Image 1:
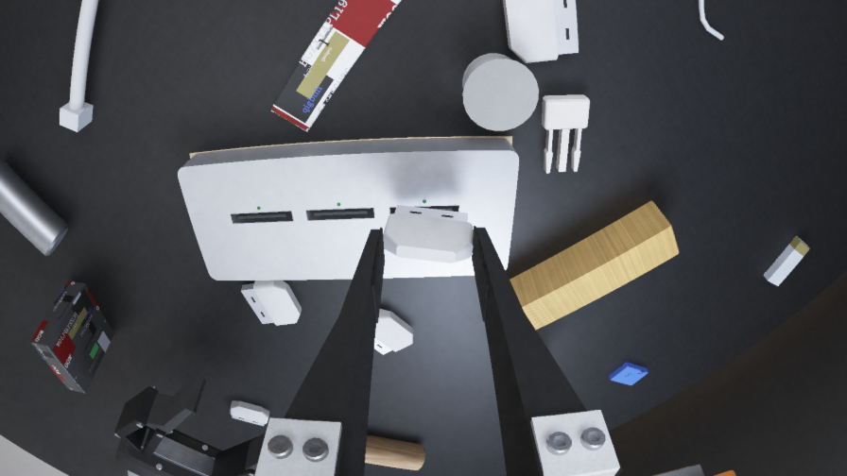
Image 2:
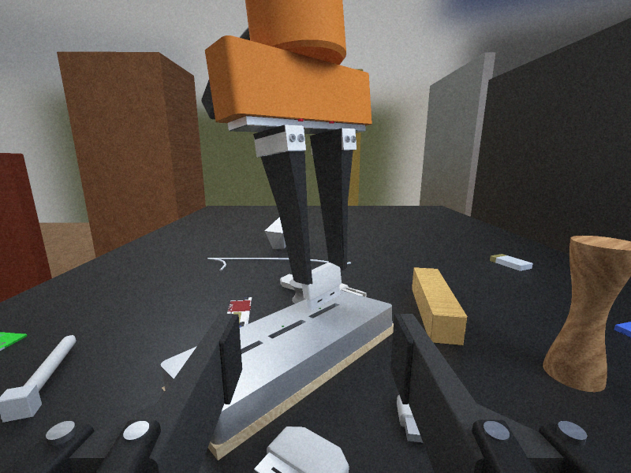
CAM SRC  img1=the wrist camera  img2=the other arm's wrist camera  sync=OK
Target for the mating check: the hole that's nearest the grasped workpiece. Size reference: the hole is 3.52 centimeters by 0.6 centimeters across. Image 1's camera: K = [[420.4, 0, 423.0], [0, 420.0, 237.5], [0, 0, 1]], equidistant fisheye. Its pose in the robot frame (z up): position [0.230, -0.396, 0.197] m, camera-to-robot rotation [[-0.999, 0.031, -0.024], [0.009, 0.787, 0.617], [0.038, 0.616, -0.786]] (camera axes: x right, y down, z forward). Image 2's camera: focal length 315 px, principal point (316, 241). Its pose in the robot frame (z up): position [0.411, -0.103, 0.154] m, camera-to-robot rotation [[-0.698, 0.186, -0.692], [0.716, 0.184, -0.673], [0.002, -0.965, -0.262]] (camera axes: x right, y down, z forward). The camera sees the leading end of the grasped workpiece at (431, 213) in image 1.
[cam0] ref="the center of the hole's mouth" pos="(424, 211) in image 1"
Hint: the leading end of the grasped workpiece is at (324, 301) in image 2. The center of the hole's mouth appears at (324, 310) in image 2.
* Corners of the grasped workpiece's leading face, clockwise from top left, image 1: (397, 204), (467, 212), (466, 222), (396, 214)
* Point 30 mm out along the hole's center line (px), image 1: (427, 244)
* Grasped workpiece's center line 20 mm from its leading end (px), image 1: (428, 236)
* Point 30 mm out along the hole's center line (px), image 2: (322, 278)
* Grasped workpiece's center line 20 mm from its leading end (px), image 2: (322, 281)
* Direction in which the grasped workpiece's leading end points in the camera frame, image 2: [0.12, 0.94, 0.32]
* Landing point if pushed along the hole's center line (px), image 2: (325, 308)
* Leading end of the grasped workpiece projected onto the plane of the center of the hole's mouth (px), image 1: (431, 206)
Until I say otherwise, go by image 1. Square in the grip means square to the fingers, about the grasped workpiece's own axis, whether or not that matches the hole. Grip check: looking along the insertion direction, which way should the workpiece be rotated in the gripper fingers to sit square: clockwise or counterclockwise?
Counterclockwise
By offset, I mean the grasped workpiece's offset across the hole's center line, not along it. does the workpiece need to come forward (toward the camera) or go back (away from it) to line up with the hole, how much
back, 2.3 mm
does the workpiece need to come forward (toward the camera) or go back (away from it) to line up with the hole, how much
back, 2.3 mm
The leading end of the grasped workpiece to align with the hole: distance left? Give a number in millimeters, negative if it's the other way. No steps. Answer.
3.5
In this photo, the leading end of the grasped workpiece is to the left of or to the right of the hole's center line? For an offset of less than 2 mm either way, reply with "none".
Right
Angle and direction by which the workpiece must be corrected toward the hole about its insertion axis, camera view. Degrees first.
5° counterclockwise
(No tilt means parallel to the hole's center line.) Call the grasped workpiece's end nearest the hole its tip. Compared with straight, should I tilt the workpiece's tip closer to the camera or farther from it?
Farther from the camera.
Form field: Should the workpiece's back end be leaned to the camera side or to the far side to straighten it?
The back end should be leaned 2° to the camera side.
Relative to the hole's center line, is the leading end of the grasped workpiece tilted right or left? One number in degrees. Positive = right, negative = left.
8
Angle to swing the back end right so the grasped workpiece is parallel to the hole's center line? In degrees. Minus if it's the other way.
8
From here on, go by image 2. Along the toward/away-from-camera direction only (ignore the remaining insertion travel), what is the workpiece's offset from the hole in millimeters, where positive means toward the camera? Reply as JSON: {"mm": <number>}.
{"mm": -4.2}
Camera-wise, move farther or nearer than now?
Nearer
